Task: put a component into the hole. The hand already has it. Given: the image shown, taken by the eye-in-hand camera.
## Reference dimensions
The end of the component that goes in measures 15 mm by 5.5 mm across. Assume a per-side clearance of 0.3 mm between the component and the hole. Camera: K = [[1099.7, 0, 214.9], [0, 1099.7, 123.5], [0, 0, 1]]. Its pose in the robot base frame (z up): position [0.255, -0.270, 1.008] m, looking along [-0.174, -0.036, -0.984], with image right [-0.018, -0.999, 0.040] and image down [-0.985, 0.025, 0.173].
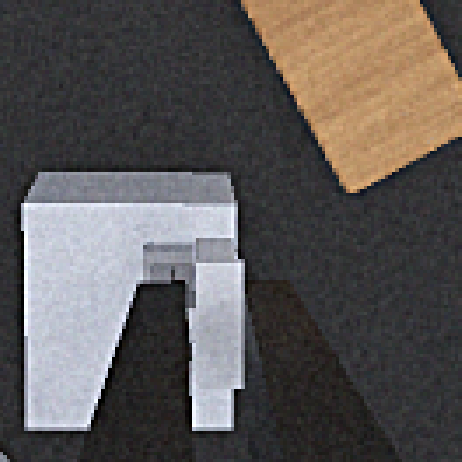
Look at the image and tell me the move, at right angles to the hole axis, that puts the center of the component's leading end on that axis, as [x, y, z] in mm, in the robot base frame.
[-5.9, 6.0, 0.0]
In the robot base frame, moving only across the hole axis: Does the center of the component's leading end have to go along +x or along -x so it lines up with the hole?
-x
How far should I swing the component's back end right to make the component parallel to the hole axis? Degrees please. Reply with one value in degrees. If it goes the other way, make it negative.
0
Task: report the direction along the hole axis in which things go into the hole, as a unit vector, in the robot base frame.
[0.00, 0.00, -1.00]
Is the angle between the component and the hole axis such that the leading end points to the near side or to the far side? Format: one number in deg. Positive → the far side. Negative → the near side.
2
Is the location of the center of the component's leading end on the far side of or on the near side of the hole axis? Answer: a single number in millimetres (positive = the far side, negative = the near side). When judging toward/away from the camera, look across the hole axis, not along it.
-5.7
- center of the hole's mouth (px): (173, 312)
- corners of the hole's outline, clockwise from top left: (152, 261), (194, 261), (193, 361), (152, 361)
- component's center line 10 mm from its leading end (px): (217, 310)
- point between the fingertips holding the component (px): (213, 315)
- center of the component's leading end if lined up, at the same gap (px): (173, 330)
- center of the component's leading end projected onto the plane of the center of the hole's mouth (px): (212, 272)
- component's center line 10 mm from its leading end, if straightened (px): (217, 313)
